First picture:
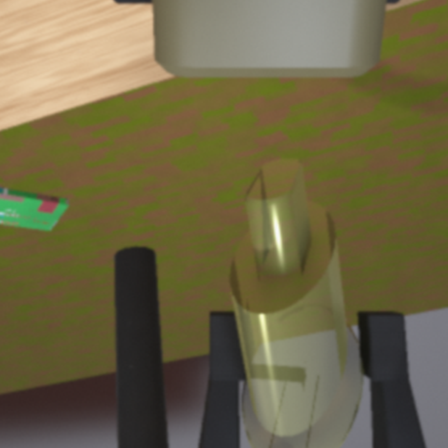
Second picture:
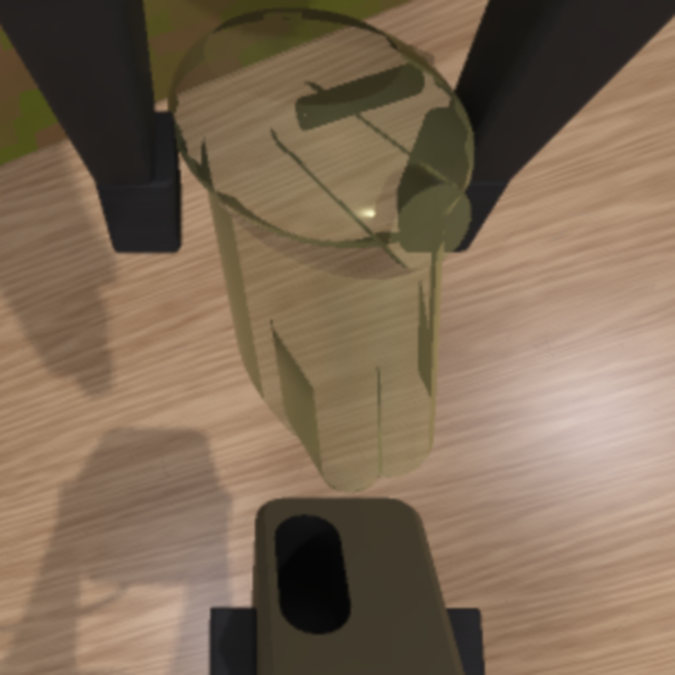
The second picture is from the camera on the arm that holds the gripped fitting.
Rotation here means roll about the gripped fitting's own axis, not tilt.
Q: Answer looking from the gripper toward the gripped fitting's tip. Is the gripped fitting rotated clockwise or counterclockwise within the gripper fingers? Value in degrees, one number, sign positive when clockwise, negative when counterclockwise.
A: -18

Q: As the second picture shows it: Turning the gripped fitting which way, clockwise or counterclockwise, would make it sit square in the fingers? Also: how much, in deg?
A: 18 deg clockwise

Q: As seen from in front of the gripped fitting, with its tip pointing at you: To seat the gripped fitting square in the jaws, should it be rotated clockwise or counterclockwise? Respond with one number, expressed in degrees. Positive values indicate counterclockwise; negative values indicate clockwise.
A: 18

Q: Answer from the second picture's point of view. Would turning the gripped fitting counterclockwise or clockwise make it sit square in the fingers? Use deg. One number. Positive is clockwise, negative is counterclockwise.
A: 18

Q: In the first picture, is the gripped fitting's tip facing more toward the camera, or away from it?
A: toward

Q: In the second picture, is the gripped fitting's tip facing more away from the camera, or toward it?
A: away
